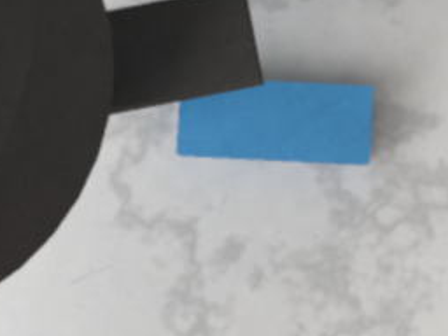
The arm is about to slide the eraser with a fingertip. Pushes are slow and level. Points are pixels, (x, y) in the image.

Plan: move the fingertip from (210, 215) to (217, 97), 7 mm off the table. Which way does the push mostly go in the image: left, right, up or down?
up

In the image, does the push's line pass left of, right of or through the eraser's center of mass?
Left of it

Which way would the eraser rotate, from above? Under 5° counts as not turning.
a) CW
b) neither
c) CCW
a
